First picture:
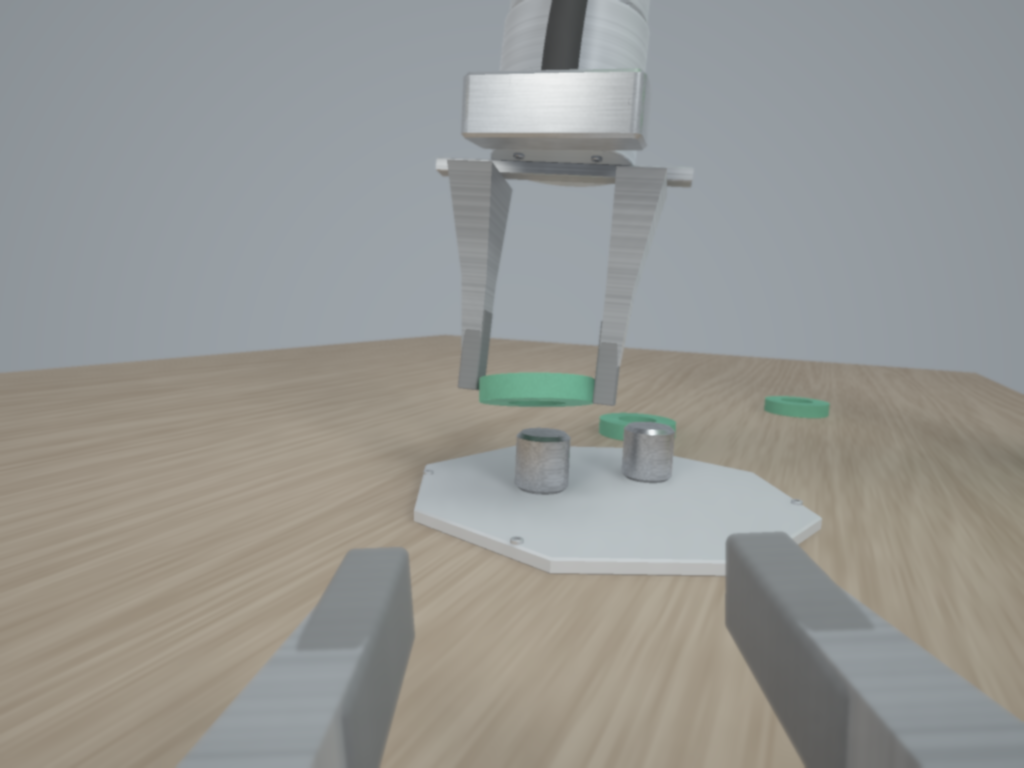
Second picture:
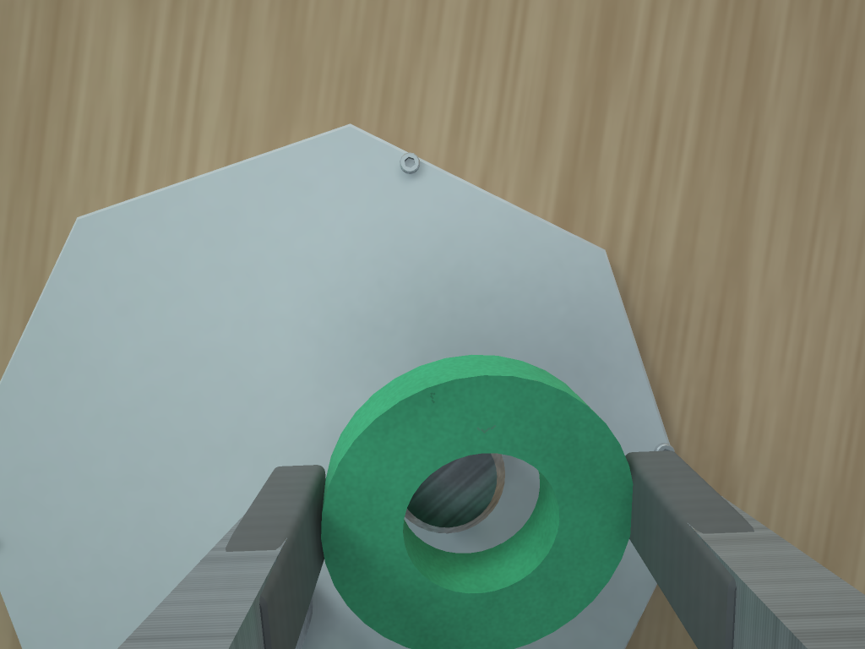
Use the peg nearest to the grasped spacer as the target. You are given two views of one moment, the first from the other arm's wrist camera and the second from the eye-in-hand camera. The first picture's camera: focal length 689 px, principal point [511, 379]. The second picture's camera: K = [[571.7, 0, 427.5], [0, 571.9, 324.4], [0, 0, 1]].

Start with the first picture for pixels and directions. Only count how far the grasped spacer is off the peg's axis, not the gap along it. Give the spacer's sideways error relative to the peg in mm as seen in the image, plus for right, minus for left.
-3.7 mm
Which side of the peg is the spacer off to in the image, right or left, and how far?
Left, 3.7 mm
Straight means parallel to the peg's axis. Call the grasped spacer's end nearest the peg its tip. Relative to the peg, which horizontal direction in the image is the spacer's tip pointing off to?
Right
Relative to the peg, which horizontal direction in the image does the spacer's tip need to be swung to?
Left
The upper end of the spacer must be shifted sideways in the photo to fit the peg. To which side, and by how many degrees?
Right, 2°
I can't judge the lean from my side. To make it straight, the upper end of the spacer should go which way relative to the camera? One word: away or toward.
toward
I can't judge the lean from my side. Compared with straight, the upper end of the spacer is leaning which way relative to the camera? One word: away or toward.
away
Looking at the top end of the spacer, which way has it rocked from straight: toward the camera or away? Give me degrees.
Away from the camera, 14°
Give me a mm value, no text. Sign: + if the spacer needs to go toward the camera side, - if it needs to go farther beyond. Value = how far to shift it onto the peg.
-0.8
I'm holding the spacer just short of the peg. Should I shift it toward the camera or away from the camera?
I should shift it away from the camera.
